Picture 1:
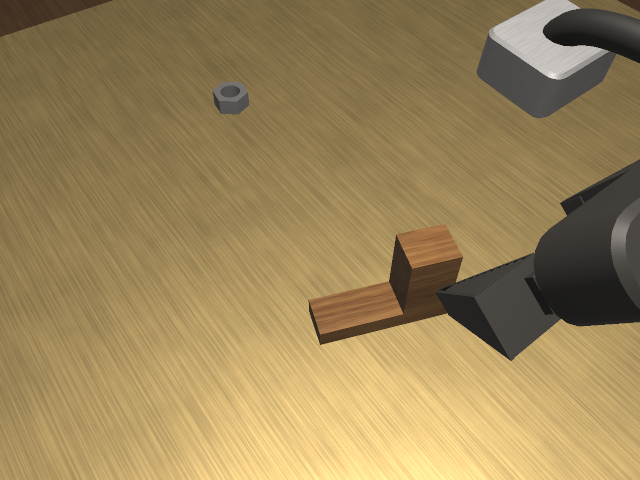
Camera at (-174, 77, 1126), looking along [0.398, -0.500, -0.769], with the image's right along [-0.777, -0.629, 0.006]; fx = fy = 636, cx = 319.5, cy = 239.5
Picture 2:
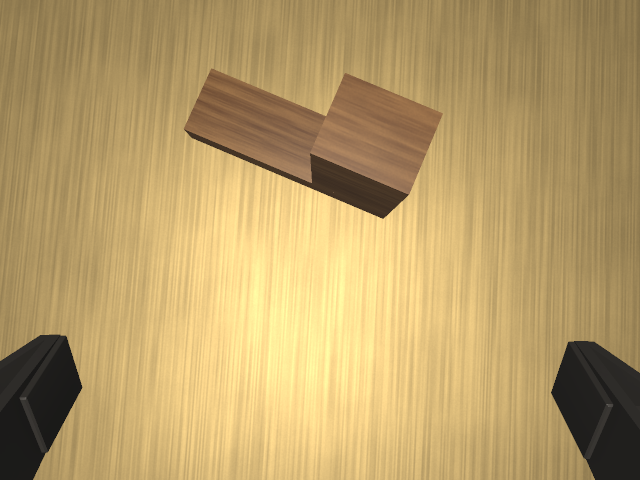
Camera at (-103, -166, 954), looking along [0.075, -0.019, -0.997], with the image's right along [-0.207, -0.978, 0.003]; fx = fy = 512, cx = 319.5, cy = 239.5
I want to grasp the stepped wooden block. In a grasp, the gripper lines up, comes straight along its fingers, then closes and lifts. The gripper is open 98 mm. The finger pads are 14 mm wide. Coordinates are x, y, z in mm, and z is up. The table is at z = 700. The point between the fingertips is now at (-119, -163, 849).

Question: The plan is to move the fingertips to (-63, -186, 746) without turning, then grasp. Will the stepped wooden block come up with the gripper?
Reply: Yes.
